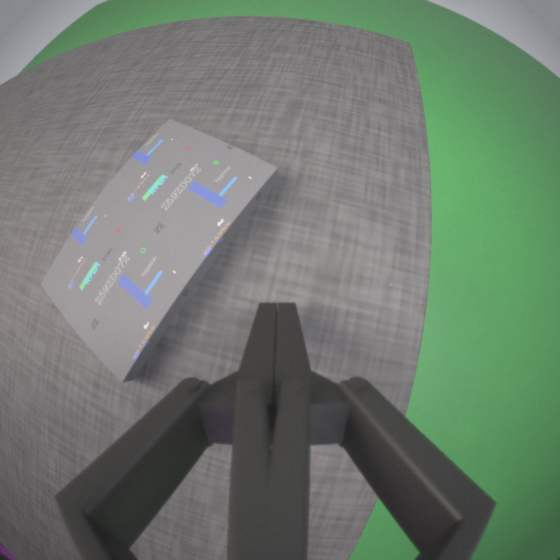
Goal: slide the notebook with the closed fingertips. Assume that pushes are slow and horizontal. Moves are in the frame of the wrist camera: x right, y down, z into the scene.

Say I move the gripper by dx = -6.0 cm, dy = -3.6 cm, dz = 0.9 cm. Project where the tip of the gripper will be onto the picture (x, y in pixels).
(163, 244)

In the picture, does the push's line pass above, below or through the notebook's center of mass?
Through it

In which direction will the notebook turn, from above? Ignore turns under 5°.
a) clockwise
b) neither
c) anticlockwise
b

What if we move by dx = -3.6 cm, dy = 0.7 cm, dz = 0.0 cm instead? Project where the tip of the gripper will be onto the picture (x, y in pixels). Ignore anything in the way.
(202, 331)
